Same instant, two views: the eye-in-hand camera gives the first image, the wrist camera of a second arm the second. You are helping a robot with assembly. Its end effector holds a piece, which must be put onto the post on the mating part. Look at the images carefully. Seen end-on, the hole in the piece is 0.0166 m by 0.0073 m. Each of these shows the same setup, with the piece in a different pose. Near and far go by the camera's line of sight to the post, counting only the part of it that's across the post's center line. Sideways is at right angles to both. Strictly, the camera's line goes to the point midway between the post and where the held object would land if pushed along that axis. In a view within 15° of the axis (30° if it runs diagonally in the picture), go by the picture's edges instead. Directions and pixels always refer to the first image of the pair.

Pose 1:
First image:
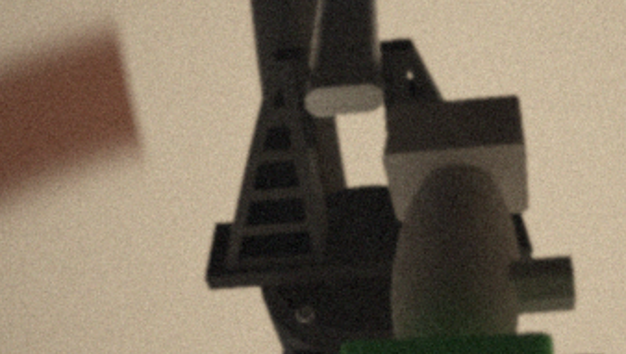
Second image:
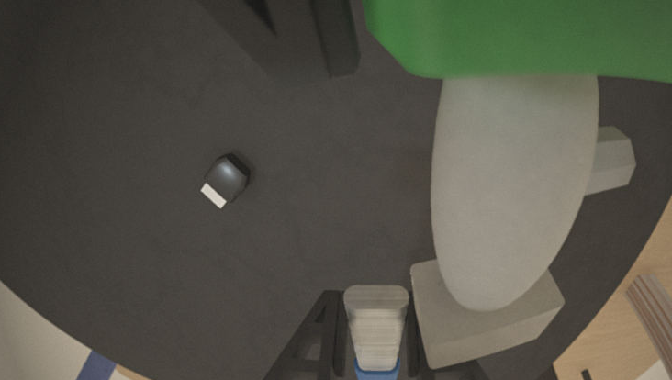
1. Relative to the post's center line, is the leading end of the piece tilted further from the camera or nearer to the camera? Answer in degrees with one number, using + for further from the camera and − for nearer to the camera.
+1

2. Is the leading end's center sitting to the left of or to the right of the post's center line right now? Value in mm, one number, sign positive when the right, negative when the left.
+22.9

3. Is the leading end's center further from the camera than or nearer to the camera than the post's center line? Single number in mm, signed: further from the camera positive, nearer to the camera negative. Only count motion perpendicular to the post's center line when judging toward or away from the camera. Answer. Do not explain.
+10.2

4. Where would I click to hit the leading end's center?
[458, 132]

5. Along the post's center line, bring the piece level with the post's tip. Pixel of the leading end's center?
[457, 126]

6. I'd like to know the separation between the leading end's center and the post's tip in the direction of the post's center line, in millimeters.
2.4

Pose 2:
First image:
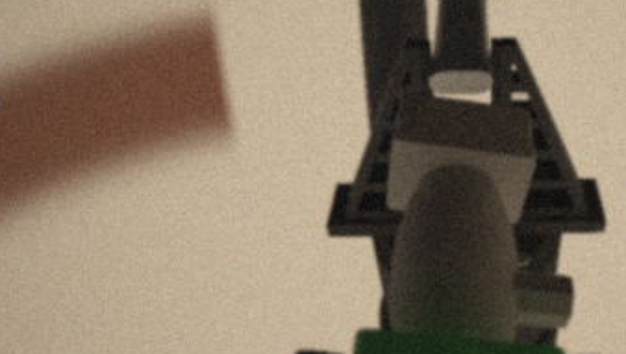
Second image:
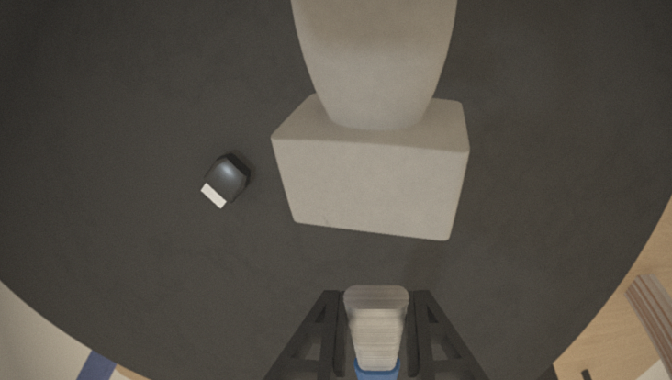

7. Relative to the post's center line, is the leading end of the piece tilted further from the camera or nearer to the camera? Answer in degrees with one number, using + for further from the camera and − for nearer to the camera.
0

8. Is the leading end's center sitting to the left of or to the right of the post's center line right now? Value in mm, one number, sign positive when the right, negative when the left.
0.0

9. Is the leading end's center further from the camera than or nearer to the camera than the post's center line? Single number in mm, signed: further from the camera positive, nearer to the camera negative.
-4.9

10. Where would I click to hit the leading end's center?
[460, 132]

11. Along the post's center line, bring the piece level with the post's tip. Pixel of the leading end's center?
[461, 66]

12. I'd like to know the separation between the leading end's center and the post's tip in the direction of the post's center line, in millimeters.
28.1

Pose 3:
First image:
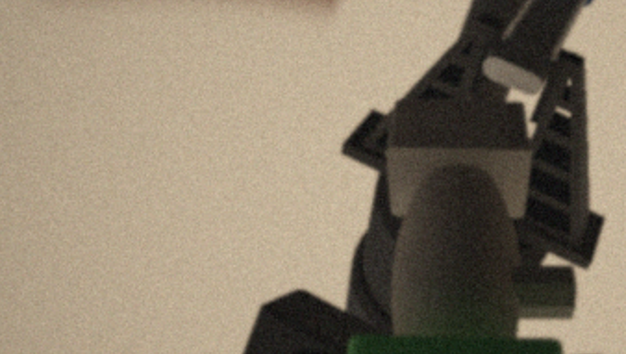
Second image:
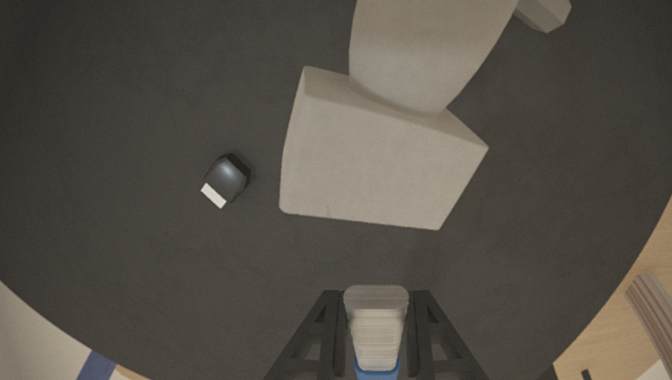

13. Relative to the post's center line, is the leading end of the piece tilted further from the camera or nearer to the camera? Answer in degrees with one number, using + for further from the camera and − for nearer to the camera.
+11

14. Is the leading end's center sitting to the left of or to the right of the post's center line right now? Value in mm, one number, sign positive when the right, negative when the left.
-3.4

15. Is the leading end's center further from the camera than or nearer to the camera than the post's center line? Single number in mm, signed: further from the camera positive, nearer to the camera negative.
-2.8

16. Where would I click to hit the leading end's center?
[459, 132]

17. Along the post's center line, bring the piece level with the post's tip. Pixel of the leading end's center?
[505, 61]

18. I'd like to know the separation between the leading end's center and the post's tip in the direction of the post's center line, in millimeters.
31.3

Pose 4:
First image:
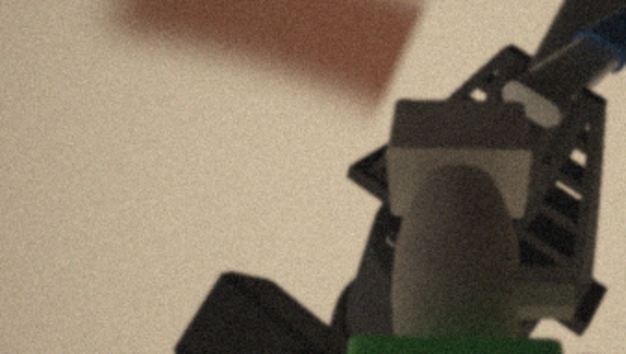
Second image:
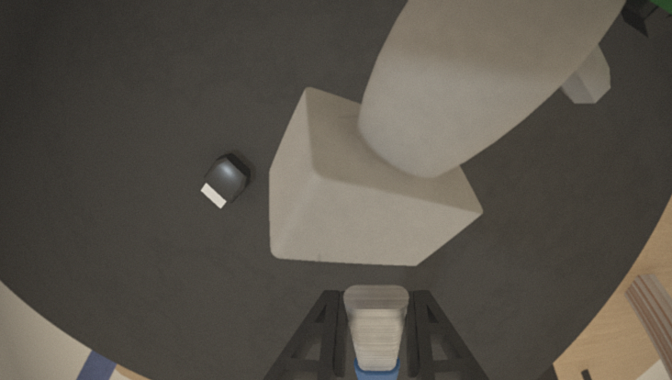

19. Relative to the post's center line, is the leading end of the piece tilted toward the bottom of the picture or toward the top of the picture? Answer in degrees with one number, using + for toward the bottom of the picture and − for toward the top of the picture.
-14

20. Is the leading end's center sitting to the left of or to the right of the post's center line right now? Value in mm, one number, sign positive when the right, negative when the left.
-4.8

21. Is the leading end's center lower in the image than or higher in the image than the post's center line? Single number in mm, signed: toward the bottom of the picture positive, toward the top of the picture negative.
-1.5

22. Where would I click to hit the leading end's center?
[459, 132]

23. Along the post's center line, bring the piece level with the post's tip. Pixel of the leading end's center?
[513, 95]

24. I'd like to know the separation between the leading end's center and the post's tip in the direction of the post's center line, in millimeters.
28.0
